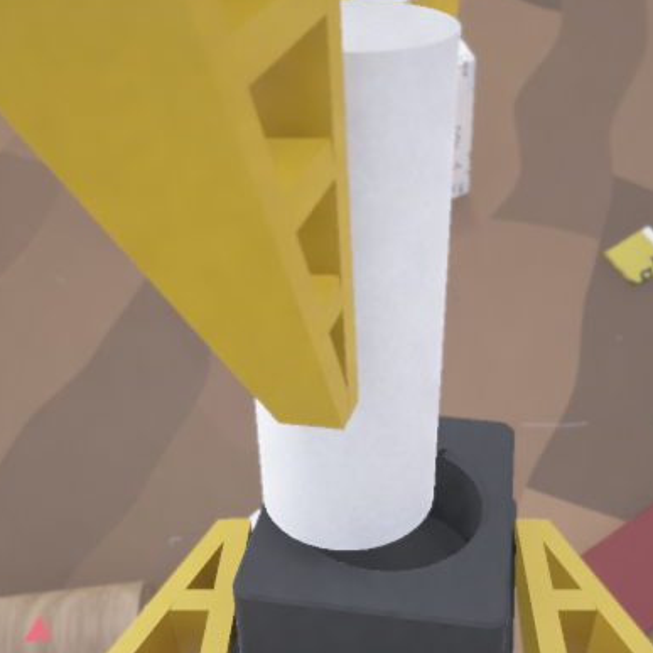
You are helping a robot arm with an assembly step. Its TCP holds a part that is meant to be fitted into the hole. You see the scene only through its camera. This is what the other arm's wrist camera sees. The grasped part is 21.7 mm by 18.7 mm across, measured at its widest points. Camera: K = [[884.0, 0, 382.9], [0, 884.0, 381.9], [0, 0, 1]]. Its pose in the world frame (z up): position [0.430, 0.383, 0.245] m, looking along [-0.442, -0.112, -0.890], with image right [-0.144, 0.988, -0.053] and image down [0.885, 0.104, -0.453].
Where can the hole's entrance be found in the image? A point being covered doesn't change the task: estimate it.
(388, 497)

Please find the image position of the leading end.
(348, 489)

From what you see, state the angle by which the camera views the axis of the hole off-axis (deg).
49°

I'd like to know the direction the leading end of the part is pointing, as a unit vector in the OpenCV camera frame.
[-0.01, 0.83, 0.56]

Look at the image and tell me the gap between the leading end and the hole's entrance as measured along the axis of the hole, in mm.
2.2 mm

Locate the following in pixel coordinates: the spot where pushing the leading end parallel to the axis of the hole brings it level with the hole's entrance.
(349, 504)

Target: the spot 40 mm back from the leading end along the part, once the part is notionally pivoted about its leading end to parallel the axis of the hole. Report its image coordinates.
(345, 133)

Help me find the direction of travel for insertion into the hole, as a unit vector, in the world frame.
[0.49, 0.01, -0.87]

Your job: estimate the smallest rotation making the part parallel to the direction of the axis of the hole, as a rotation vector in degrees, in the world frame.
[0, 0, 0]

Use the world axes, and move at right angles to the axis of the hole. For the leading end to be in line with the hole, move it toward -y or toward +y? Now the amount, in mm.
+y, 4.2 mm

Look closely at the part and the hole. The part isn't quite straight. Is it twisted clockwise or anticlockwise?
clockwise

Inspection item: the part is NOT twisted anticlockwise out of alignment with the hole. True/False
True

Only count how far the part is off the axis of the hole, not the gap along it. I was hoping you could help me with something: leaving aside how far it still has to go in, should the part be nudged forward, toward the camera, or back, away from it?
back

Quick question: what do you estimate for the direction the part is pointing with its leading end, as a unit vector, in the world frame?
[0.49, 0.01, -0.87]
